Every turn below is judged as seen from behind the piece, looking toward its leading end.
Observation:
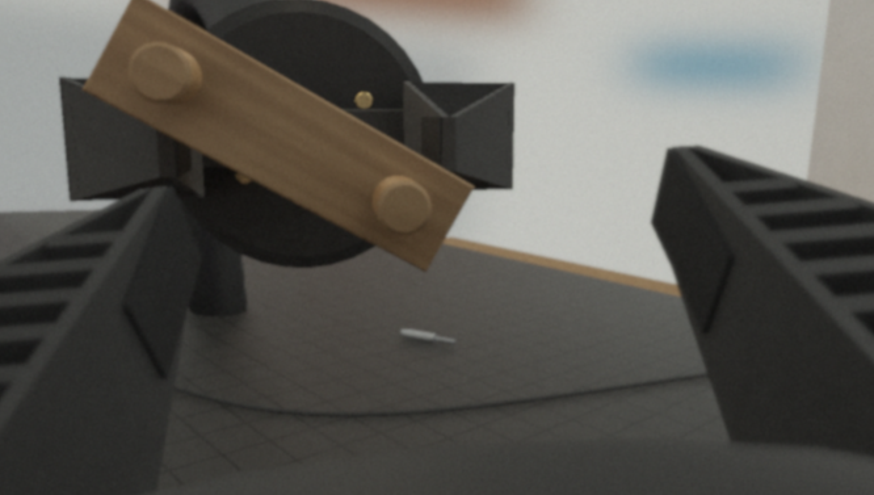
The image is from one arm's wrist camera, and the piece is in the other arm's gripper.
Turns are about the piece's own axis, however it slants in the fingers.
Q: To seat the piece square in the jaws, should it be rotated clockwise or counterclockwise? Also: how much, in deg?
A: clockwise, 30°
